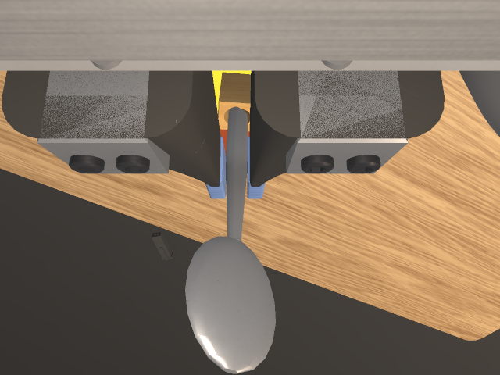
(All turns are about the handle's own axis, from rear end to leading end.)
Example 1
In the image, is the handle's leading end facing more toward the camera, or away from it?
Away
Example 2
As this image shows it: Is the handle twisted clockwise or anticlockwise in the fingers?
Clockwise
